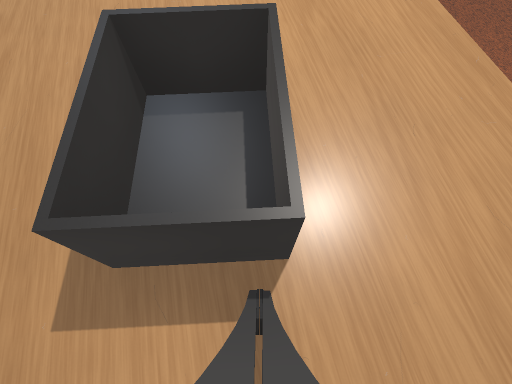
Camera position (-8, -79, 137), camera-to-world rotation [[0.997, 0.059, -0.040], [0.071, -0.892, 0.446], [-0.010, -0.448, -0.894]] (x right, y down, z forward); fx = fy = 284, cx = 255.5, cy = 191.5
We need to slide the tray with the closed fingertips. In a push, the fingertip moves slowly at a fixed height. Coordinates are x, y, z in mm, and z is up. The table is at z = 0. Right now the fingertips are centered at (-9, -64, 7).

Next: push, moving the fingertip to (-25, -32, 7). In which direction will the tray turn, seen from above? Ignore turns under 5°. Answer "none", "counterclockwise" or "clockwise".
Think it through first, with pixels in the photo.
The push goes from (259, 296) to (230, 223).
In the photo, it goes mostly up.
The center of mass is at (197, 141). Projected to the push's height, it's at (202, 157).
The push's line passes through the center of mass.
Pushing up, through the center of mass, slides it with almost no turn.
Answer: none

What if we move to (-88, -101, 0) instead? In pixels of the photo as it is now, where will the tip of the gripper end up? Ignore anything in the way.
(57, 379)
